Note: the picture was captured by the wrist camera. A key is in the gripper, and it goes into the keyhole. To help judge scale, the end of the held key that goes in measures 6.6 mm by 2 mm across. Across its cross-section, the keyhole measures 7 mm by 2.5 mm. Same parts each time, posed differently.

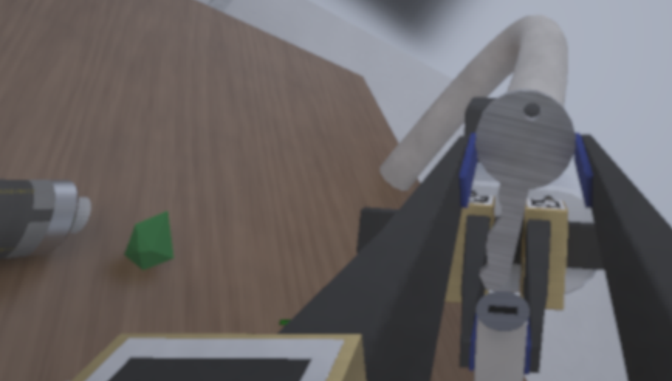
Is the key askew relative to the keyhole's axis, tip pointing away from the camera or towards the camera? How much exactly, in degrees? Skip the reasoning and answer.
6° towards

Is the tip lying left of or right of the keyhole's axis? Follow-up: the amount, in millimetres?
3.1 mm left

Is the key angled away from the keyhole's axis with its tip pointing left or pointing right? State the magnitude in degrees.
9° left

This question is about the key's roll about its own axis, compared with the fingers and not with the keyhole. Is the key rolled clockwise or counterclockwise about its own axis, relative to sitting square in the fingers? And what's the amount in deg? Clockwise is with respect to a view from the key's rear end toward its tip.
1° counterclockwise

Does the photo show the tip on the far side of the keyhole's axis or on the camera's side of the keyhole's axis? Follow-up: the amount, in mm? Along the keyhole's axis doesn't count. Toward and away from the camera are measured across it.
2.7 mm to the camera's side

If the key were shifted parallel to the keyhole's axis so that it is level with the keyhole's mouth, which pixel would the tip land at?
[489, 318]

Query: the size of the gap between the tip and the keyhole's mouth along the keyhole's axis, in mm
7.7

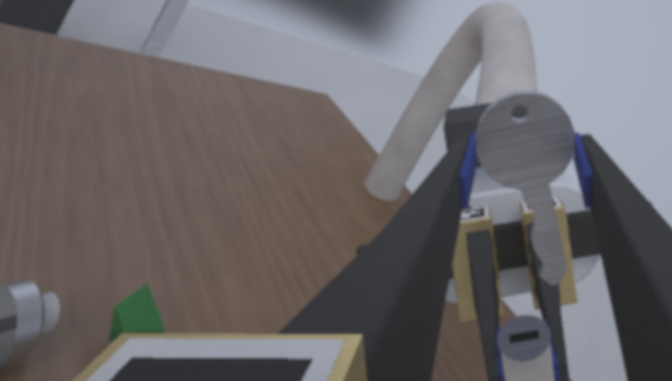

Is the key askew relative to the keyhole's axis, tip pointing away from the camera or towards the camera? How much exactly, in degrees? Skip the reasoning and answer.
4° towards

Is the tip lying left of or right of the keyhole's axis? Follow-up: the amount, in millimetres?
8.7 mm right

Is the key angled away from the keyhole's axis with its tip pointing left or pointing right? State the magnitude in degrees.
5° right

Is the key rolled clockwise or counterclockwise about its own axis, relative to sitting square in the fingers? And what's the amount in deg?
6° counterclockwise

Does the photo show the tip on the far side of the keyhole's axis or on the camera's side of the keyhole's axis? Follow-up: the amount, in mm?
1.7 mm to the far side

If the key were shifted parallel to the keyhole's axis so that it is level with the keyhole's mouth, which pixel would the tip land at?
[559, 326]

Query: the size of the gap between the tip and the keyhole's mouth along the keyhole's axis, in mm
12.3
